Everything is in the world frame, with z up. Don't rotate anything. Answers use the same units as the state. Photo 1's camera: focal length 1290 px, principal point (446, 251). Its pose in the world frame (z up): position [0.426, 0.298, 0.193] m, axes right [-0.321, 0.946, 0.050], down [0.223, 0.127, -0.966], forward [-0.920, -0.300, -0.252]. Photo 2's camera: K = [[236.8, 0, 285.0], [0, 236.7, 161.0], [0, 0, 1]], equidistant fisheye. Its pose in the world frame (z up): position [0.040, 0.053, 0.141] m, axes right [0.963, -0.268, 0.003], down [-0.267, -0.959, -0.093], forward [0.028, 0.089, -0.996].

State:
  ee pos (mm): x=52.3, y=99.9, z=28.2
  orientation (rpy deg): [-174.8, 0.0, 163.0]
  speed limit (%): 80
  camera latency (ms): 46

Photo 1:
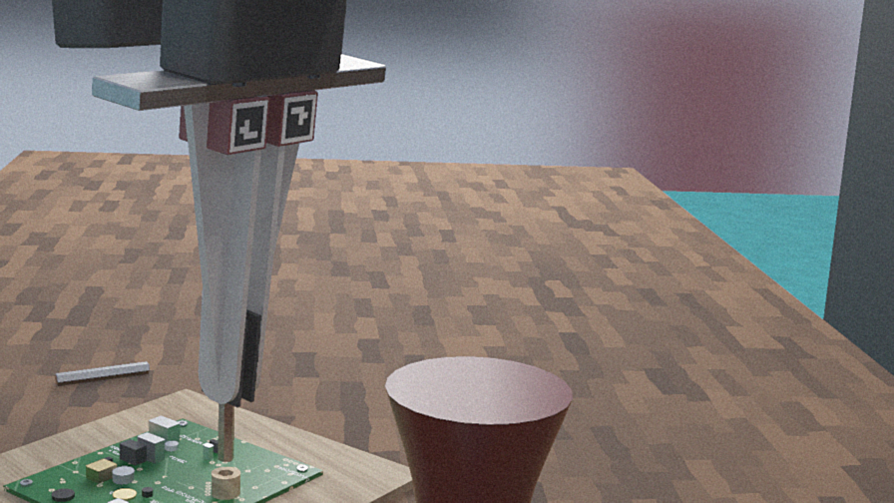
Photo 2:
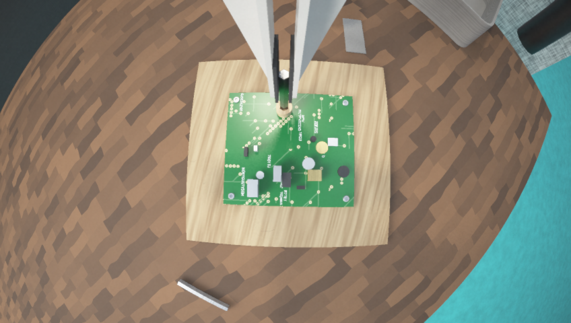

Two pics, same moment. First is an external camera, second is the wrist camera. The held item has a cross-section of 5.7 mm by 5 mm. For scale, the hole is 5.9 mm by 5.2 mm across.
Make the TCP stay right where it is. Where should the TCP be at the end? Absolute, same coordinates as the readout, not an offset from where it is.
x=52.3, y=99.9, z=28.2
